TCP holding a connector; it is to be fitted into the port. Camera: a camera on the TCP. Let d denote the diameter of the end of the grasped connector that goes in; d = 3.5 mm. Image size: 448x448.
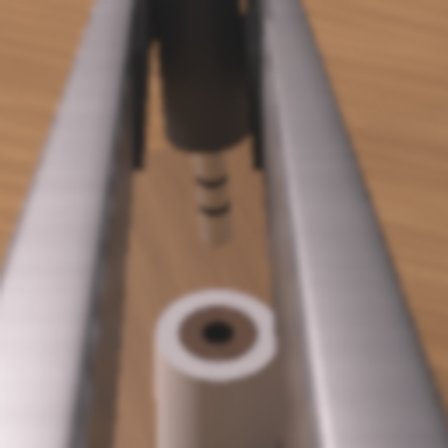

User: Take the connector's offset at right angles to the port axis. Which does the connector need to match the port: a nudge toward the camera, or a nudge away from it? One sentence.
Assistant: It needs a nudge toward the camera.
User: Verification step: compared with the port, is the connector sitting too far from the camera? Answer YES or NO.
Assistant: YES
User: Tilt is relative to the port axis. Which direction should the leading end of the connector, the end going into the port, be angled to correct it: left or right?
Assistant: left
